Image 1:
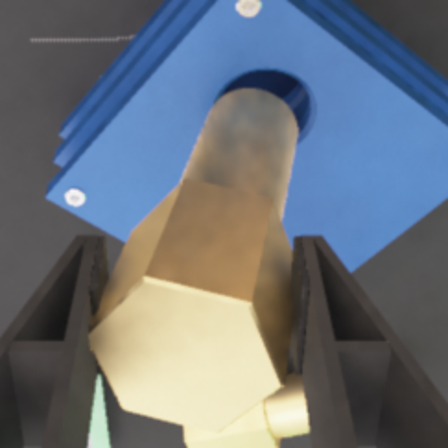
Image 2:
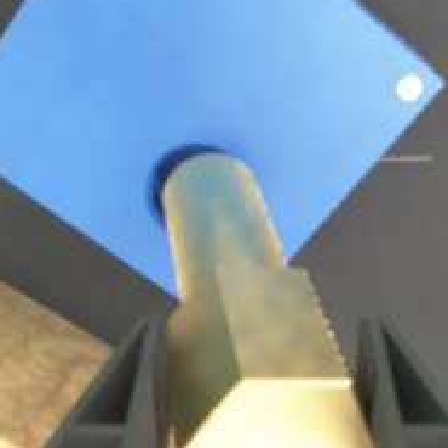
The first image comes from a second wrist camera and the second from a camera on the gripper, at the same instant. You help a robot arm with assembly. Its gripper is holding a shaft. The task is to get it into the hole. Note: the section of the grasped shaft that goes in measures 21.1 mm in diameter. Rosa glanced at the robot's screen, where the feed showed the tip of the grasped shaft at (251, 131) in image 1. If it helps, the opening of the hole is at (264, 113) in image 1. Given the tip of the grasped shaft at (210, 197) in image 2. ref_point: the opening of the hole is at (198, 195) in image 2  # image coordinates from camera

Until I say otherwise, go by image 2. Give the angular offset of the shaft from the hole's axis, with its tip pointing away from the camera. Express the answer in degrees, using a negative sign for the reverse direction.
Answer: -7

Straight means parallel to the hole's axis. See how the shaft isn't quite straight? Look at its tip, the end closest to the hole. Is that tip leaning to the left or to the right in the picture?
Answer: Left

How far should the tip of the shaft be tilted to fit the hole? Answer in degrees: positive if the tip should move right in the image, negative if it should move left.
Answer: +12°

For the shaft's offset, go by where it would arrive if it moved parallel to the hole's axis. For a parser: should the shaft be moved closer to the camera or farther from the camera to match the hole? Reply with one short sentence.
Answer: It should be moved farther from the camera.

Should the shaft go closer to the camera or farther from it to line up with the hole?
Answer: Farther

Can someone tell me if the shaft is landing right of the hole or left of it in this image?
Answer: It's landing right of it.

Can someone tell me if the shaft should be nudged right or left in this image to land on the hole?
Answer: It should be nudged left.
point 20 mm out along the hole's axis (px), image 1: (270, 166)
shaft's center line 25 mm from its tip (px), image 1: (235, 185)
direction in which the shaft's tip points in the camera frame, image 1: [0.18, -0.52, 0.84]
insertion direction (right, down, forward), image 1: [0.00, -0.65, 0.76]
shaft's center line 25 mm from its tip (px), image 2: (227, 257)
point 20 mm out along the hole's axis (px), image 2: (191, 227)
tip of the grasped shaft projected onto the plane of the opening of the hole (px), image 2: (212, 189)
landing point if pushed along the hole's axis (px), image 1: (250, 118)
